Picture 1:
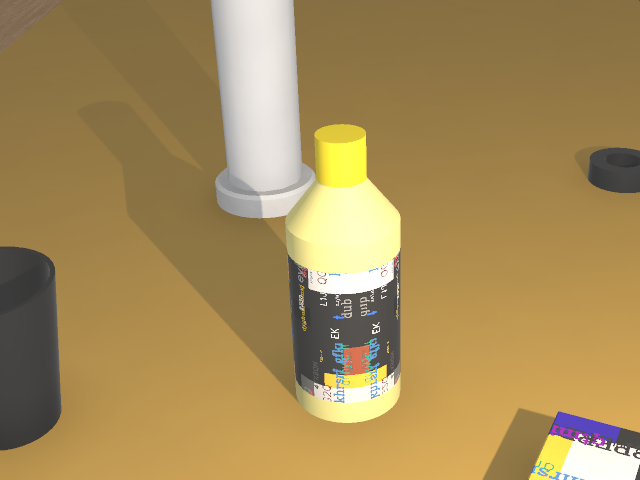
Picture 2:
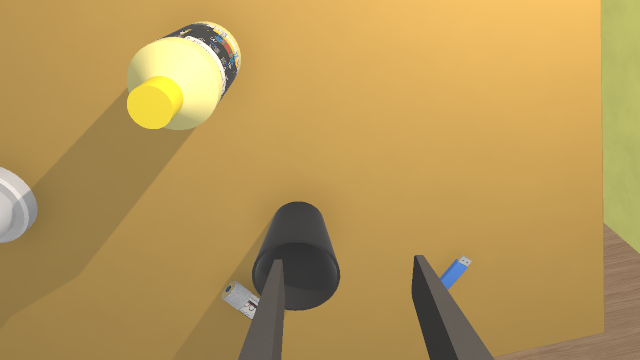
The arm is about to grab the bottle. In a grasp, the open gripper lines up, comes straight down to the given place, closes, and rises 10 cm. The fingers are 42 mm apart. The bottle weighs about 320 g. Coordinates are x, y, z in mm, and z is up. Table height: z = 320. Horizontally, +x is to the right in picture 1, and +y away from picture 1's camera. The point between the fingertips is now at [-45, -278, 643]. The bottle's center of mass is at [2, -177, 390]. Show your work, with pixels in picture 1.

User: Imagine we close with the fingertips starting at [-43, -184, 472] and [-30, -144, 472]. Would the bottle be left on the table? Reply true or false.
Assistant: Open fingertips: [258, 174] and [284, 145]
Their height above the table: 152 mm
Way in: clear.
Between the pads: nothing. They close 19 mm to the side of it.
Answer: true
